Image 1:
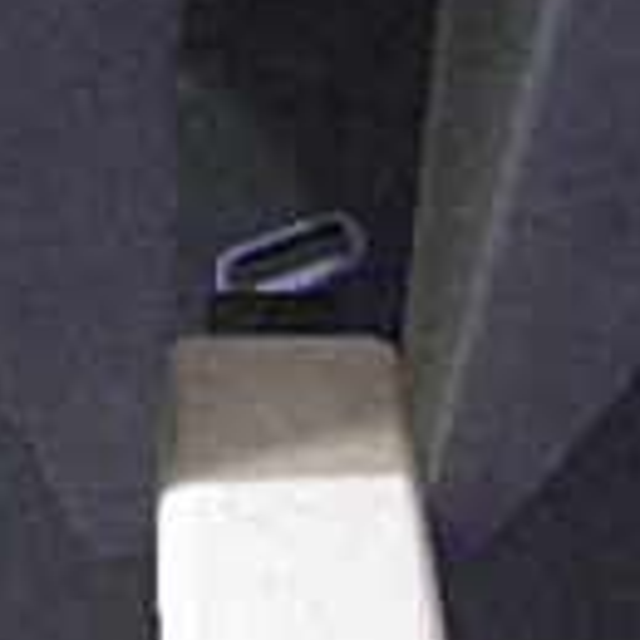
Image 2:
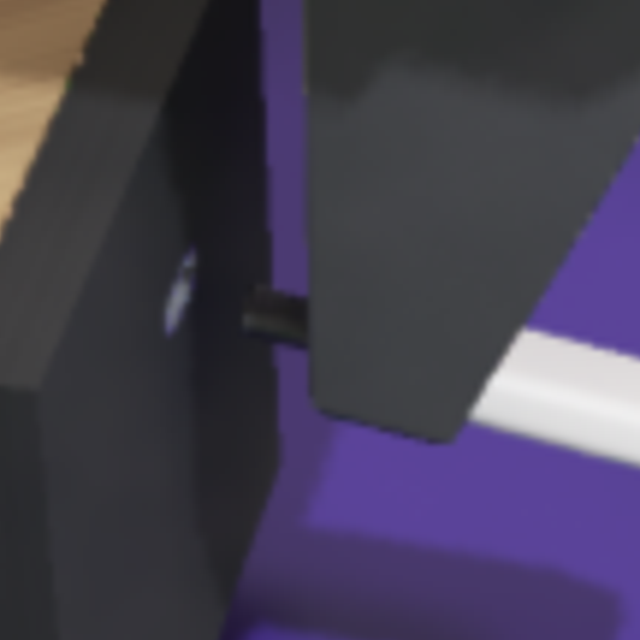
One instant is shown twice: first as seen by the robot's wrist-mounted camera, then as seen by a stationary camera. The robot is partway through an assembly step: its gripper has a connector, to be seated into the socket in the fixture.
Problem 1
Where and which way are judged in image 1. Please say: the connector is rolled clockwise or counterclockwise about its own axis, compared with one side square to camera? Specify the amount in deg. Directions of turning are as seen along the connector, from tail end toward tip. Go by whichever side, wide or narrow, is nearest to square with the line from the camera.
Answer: 9° clockwise

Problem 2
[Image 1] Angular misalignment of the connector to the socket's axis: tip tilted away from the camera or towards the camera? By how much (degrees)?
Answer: 10° towards

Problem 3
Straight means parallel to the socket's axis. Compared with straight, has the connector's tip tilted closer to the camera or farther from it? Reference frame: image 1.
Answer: Closer to the camera.

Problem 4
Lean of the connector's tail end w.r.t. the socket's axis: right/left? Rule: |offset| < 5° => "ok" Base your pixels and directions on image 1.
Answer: right

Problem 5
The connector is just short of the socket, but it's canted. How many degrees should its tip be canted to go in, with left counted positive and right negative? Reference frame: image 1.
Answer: -8°

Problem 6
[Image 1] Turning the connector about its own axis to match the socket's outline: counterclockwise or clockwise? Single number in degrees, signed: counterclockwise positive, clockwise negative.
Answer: 24

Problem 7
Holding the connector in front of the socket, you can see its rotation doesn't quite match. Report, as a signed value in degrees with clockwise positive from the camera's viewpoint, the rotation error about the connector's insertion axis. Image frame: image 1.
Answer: +24 degrees
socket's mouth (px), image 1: [288, 259]
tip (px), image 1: [272, 306]
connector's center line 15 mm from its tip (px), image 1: [285, 459]
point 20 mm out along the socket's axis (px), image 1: [266, 398]
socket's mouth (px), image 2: [181, 289]
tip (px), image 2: [245, 308]
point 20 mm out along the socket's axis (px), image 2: [414, 319]
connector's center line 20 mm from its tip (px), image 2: [476, 369]
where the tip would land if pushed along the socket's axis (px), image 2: [178, 299]
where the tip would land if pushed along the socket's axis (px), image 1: [278, 270]

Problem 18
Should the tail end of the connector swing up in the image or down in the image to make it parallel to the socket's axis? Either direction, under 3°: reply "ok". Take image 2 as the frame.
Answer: up

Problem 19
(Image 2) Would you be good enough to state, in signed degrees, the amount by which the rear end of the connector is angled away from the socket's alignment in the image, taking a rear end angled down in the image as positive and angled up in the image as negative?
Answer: +7°

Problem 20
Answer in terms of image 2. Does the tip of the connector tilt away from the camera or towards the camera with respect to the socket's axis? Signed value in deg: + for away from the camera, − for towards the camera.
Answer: -10

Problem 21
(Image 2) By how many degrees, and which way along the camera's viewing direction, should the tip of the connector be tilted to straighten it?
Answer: 10° away from the camera
